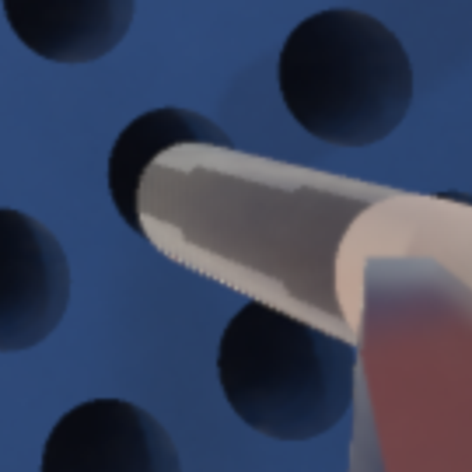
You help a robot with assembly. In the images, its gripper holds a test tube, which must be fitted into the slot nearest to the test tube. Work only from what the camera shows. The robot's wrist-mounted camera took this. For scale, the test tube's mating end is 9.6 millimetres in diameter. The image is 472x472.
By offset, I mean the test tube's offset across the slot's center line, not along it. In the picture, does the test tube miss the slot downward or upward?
It misses downward in the picture.
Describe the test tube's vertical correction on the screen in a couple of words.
Move it up
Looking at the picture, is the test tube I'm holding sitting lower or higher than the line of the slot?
lower
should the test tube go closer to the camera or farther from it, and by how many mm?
farther from the camera, 1.3 mm
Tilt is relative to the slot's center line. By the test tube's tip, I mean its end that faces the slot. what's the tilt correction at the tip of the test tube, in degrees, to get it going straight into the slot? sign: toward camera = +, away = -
+2°
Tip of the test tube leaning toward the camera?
No
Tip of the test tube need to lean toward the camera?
Yes
